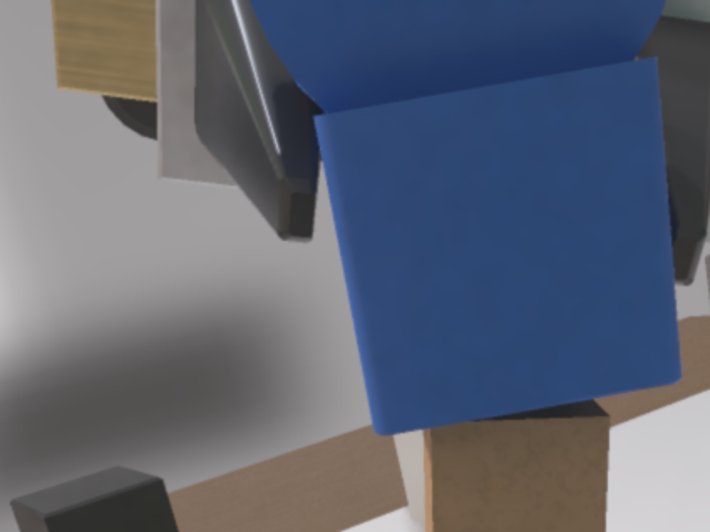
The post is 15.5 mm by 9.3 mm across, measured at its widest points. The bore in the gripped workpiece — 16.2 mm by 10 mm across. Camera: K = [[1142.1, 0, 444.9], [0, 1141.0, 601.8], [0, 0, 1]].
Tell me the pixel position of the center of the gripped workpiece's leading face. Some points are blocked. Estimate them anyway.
(513, 386)
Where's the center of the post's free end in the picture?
(513, 407)
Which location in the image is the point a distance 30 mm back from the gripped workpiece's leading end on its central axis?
(461, 9)
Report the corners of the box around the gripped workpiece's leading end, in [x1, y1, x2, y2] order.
[367, 342, 686, 439]
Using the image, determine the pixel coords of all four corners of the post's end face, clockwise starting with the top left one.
(422, 399), (587, 393), (610, 416), (430, 422)
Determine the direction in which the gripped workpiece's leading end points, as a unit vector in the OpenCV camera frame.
[0.16, 0.91, 0.39]
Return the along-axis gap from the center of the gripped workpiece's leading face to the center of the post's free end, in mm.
2.0 mm
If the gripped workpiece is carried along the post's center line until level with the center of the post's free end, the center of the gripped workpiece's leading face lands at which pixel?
(513, 408)
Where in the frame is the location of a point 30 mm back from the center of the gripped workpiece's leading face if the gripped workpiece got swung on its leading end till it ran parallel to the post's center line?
(516, 4)
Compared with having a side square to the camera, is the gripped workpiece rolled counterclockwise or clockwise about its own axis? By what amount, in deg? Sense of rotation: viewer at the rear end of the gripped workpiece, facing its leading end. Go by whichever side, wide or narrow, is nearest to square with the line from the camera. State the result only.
counterclockwise, 7°
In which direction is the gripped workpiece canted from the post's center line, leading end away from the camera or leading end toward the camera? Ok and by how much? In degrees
away, 1°
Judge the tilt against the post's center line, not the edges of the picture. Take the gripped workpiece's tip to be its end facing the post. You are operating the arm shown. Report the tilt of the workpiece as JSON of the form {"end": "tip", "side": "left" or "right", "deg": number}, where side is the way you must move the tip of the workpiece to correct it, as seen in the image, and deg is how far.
{"end": "tip", "side": "left", "deg": 8}
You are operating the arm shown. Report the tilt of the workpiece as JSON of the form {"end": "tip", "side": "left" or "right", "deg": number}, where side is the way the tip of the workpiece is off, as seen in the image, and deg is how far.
{"end": "tip", "side": "right", "deg": 8}
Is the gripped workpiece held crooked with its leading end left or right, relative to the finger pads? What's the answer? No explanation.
right
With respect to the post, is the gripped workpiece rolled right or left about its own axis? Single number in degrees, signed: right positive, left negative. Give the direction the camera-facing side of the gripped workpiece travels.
0
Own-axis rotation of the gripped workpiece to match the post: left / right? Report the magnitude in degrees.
0°
